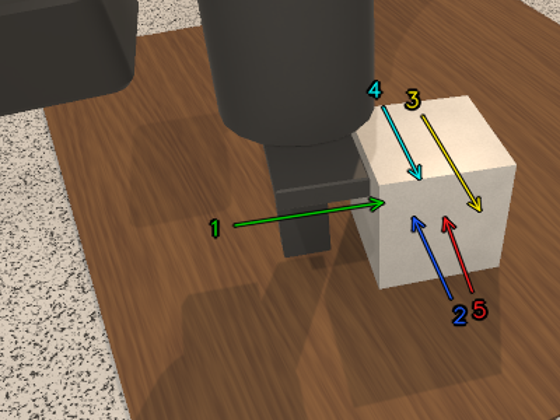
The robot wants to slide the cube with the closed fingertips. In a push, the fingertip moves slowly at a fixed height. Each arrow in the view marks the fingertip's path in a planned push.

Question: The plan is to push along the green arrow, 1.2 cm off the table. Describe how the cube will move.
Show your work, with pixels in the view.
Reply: The push goes from (234, 225) to (382, 202).
In the view, it goes mostly right.
The center of mass is at (424, 189). Projected to the push's height, it's at (423, 214).
The push's line passes above the center of mass.
Pushing right, above the center of mass, turns it clockwise.
Answer: It slides, and turns clockwise by about 10° (seen from above).
